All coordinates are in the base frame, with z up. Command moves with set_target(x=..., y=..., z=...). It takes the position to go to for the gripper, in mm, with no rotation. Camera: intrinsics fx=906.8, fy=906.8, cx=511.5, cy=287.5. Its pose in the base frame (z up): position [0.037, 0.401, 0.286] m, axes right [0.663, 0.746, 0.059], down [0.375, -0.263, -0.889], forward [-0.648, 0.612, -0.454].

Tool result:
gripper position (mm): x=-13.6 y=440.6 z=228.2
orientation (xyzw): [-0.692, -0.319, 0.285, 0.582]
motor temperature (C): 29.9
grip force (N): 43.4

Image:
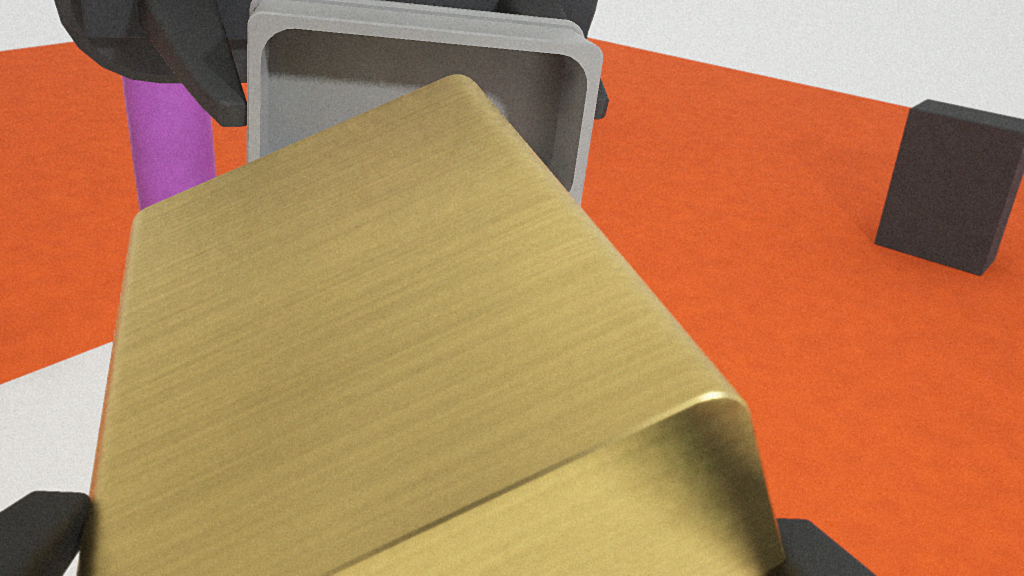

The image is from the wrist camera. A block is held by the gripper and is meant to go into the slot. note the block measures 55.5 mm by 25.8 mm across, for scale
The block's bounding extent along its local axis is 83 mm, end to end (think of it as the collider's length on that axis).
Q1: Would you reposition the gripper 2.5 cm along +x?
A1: set_target(x=11.4, y=440.6, z=228.2)

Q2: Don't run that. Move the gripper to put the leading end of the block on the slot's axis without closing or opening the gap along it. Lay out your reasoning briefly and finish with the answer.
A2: Now at x=-13.6 y=440.6 z=228.2
Move by x=8.5 y=14.3 z=6.4
x: -13.6 + 8.5 = -5.1
y: 440.6 + 14.3 = 454.9
z: 228.2 + 6.4 = 234.6
=> set_target(x=-5.1, y=454.9, z=234.6)
